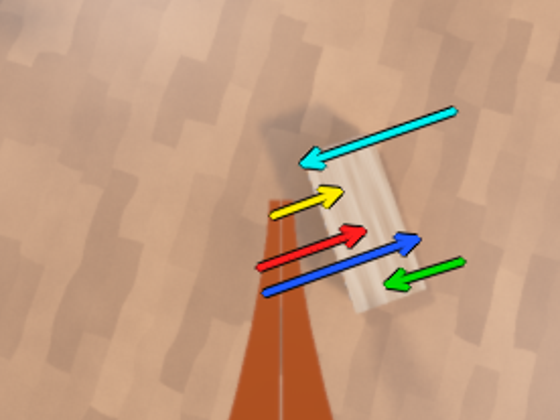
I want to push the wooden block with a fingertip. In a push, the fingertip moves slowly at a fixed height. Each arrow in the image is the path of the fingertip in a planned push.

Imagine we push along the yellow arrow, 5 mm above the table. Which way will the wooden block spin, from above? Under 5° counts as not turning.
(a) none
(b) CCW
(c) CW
c
